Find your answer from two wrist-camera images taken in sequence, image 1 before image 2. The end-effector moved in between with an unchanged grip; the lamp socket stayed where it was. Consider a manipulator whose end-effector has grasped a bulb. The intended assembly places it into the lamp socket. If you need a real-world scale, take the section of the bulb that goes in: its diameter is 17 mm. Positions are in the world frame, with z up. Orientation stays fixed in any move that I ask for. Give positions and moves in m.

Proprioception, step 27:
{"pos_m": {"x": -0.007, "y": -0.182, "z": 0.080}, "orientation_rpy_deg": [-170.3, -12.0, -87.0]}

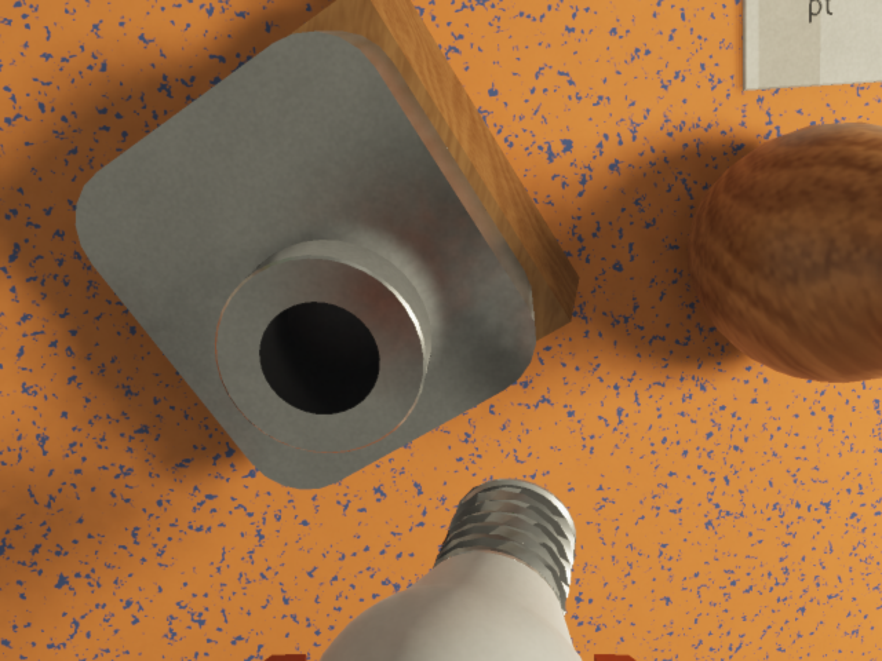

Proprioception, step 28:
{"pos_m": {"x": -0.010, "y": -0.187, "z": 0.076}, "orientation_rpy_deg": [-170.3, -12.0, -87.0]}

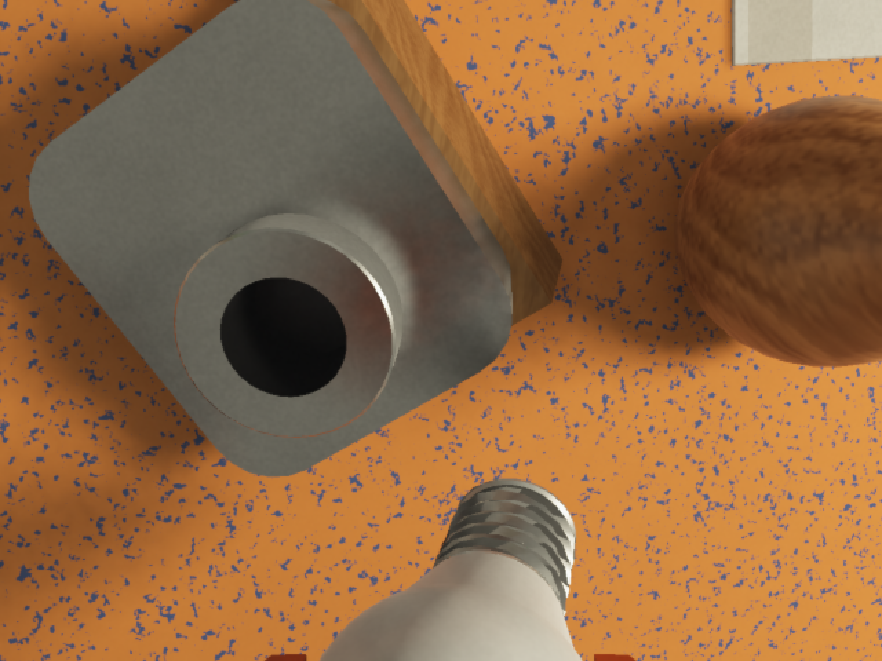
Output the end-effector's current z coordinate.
0.076 m
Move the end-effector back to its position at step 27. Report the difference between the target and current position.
{"x": 0.003, "y": 0.005, "z": 0.004}
